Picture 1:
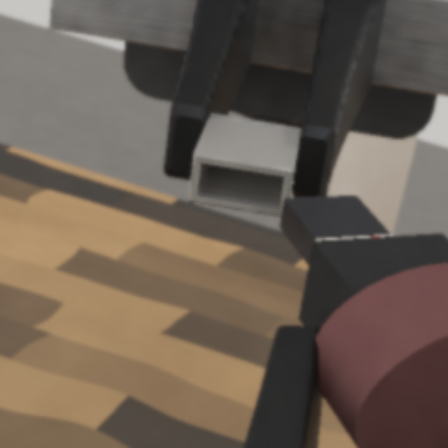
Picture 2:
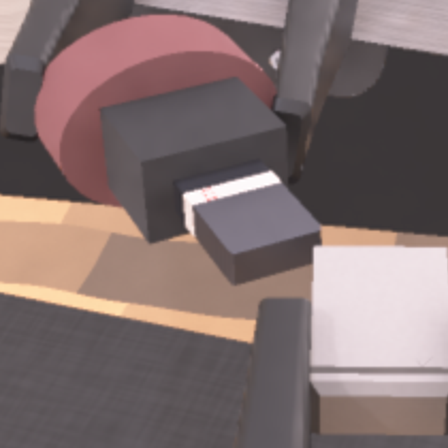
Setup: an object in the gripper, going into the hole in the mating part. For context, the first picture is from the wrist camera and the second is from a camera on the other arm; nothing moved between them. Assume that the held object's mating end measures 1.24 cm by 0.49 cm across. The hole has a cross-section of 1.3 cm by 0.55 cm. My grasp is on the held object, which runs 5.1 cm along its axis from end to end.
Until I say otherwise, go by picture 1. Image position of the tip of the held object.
(317, 209)
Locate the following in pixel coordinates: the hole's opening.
(240, 186)
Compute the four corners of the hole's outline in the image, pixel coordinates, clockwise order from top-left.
(201, 162), (284, 176), (279, 209), (196, 196)
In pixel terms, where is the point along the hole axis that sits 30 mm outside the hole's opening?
(218, 259)
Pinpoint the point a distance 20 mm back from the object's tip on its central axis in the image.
(372, 276)
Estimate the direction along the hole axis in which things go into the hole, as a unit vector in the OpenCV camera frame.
[0.02, -0.39, 0.92]
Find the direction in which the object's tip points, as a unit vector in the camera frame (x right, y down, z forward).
[-0.41, -0.52, 0.75]
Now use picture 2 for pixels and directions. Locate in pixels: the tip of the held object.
(278, 257)
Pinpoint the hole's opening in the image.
(379, 270)
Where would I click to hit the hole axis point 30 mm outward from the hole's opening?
(376, 127)
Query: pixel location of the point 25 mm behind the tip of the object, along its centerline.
(202, 167)
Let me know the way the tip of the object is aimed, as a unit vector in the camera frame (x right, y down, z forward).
[0.41, 0.49, -0.77]
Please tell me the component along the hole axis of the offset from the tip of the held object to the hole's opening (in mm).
3
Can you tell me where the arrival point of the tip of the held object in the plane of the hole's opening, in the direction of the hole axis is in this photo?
(277, 274)
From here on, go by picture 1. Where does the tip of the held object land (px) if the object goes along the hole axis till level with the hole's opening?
(317, 203)
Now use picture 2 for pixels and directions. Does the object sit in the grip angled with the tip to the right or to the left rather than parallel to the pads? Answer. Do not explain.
right
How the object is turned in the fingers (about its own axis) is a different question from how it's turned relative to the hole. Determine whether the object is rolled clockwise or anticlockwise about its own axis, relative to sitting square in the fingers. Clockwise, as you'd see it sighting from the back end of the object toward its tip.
clockwise
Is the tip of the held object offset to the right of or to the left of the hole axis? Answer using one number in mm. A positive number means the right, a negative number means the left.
-12
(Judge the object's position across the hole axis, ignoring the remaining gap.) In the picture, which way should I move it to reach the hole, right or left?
right
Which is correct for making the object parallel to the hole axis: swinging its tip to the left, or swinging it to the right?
left
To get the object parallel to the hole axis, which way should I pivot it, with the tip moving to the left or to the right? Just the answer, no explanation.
left
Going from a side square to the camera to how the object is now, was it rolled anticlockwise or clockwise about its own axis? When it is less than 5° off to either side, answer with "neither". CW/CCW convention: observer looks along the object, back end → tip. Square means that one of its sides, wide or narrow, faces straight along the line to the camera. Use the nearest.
anticlockwise
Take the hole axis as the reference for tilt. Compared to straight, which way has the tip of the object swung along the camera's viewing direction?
Toward the camera
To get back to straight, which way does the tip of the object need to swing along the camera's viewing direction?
Away from the camera
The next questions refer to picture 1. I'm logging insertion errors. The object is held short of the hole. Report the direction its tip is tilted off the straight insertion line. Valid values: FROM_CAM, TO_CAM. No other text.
TO_CAM
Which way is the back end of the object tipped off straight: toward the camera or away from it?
The back end is tipped away from the camera.
